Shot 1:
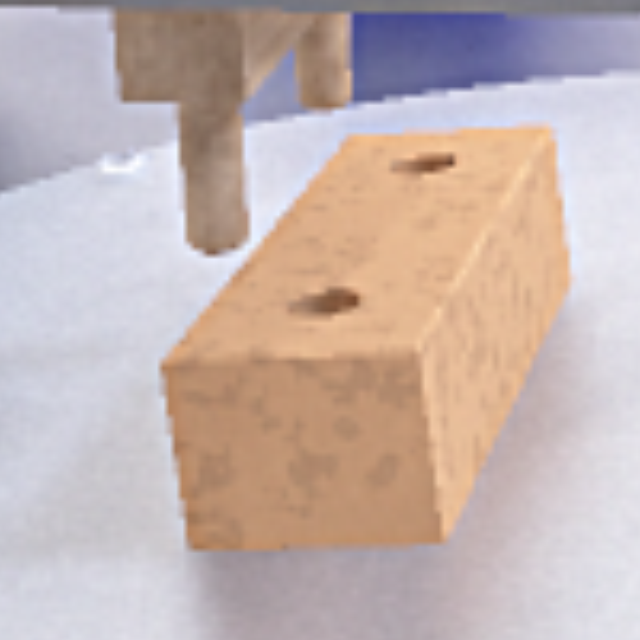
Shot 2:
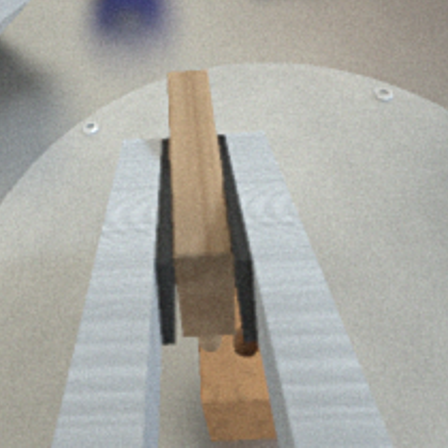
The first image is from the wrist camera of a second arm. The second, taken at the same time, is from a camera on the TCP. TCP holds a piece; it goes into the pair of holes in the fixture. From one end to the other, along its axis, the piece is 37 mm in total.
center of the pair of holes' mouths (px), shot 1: (377, 228)
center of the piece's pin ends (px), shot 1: (275, 170)
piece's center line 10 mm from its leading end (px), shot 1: (268, 52)
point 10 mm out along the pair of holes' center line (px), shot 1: (361, 111)
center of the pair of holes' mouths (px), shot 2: (235, 264)
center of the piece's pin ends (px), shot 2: (202, 259)
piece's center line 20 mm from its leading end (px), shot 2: (198, 201)
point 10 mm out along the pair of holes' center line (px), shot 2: (231, 236)
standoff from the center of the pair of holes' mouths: 0.0061 m
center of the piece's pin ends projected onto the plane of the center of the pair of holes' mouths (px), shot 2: (206, 276)
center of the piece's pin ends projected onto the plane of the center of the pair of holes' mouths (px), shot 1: (286, 241)
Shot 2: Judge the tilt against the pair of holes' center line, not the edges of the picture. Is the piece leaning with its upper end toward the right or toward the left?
Its upper end is leaning toward the right.
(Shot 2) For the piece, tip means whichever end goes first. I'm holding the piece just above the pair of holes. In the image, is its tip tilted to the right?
No
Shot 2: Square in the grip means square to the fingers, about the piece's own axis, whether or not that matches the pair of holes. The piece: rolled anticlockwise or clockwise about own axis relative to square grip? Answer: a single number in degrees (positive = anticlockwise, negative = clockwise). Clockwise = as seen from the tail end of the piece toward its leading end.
0
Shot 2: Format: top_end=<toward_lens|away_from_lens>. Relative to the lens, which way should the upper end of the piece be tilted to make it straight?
top_end=away_from_lens
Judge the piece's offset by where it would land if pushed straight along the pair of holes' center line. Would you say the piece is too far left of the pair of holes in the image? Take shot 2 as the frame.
Yes
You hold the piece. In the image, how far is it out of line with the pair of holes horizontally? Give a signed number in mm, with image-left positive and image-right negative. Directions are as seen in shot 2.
+7.3 mm
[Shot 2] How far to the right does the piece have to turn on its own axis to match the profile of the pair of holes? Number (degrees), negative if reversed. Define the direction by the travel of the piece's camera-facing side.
-1
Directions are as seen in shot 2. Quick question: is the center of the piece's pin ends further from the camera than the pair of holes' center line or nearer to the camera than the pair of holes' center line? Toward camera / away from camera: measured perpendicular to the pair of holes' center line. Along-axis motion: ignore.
nearer
